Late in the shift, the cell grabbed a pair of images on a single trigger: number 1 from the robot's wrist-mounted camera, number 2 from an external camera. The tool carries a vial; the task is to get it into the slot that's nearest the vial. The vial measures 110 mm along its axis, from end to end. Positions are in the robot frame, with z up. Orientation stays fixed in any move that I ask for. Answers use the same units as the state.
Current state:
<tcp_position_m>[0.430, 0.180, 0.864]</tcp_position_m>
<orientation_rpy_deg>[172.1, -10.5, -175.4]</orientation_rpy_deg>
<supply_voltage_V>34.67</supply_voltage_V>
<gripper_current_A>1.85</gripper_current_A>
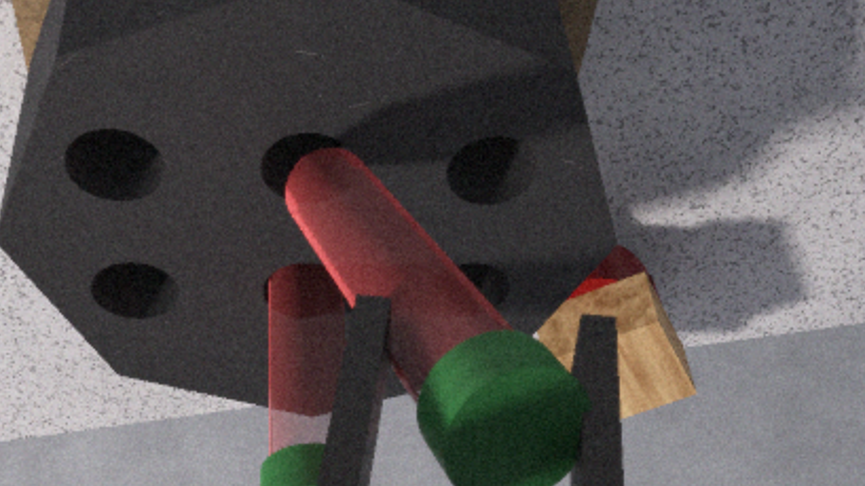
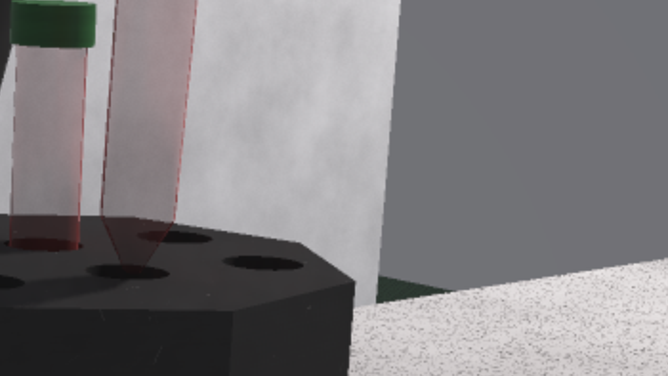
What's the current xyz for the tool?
[0.430, 0.180, 0.864]
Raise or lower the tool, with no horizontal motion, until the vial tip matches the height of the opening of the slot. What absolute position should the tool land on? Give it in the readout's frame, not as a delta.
[0.430, 0.180, 0.863]
